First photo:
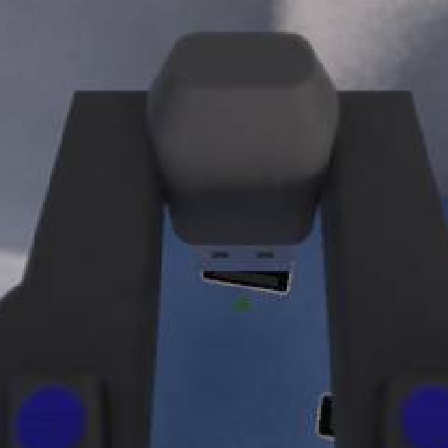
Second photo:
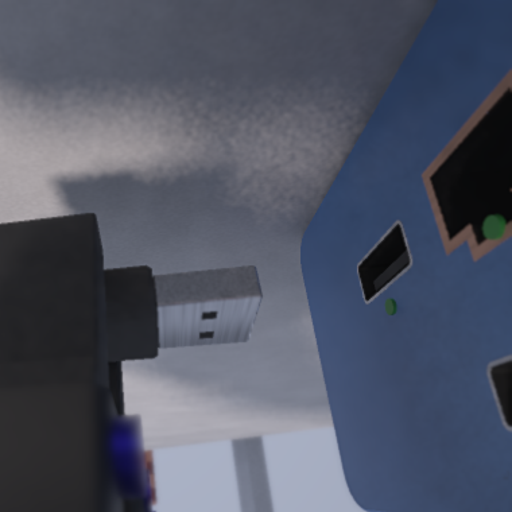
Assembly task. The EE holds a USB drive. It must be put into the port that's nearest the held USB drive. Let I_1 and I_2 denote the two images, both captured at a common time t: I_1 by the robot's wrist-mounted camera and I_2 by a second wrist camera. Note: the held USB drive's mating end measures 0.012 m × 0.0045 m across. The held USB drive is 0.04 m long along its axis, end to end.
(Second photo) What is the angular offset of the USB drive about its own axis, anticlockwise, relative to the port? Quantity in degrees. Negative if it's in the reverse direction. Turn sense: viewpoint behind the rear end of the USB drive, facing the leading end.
+10
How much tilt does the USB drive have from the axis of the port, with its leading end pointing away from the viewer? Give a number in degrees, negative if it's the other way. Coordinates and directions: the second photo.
0
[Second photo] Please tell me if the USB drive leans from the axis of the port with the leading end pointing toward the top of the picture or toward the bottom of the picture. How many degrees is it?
0 degrees
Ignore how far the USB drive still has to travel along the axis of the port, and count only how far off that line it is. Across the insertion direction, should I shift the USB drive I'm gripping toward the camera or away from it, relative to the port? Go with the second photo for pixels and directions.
I should shift it away from the camera.
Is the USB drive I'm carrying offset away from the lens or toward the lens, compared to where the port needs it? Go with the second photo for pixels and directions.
It's offset toward the lens.
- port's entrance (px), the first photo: (247, 269)
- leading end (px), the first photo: (242, 254)
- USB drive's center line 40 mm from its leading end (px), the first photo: (242, 61)
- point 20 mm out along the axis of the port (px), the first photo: (248, 213)
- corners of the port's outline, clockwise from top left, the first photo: (209, 246), (291, 260), (286, 293), (202, 278)
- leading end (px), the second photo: (252, 305)
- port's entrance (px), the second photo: (381, 265)
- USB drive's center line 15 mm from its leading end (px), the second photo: (131, 316)
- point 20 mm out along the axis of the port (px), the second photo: (213, 281)
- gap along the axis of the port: 0.0158 m
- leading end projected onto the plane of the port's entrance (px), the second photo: (389, 294)
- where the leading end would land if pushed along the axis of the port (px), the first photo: (242, 293)
